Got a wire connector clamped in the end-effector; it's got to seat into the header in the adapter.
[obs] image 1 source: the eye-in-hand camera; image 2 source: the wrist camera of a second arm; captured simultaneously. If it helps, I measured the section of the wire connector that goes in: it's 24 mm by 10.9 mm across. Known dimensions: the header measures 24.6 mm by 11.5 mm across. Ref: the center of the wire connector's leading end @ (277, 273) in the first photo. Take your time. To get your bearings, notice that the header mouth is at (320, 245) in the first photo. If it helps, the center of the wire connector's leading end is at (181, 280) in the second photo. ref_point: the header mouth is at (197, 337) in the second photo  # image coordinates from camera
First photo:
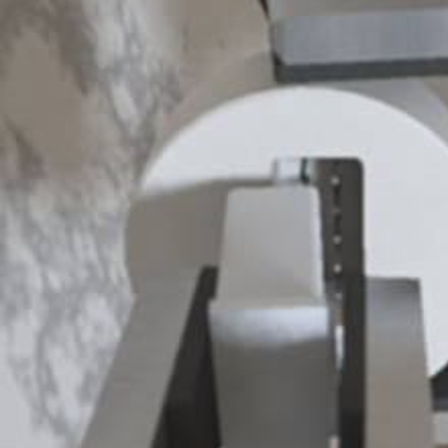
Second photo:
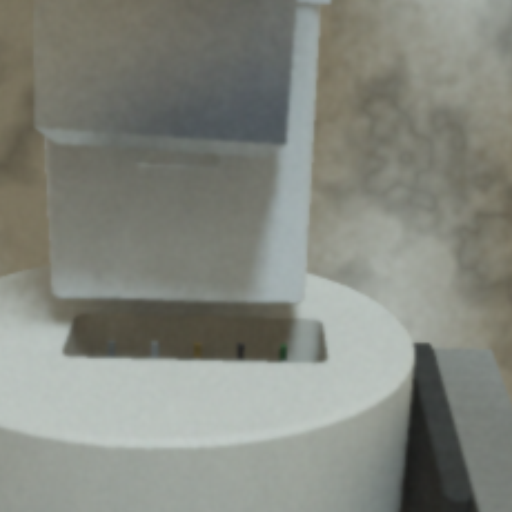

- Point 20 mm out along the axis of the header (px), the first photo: (313, 329)
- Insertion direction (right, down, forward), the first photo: [0.02, -0.53, 0.85]
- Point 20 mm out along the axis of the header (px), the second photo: (199, 128)
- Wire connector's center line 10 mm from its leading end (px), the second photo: (181, 182)
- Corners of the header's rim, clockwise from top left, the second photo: (76, 312), (322, 319), (329, 363), (59, 357)
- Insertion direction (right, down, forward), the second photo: [-0.03, 0.92, 0.40]
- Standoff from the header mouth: 3.9 mm
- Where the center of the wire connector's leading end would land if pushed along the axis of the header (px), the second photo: (180, 317)
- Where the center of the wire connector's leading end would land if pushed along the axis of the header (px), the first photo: (279, 258)

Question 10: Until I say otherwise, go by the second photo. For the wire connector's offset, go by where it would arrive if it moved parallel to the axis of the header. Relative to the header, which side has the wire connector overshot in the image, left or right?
Left

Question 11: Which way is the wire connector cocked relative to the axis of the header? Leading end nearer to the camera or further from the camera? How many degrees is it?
Further, 3°

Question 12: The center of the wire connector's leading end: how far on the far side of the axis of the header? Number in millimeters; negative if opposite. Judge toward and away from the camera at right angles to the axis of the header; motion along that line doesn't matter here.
5.4

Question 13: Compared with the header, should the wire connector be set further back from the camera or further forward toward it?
Further forward

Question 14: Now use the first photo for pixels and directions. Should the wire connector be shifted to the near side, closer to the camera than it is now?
Yes

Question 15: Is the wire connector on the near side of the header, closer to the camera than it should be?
No
